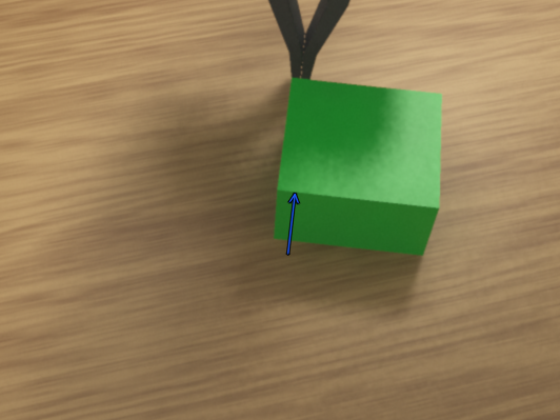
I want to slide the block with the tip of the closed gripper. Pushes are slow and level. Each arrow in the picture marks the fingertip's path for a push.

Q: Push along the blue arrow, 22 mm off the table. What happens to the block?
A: It slides, and turns clockwise by about 15° (seen from above).
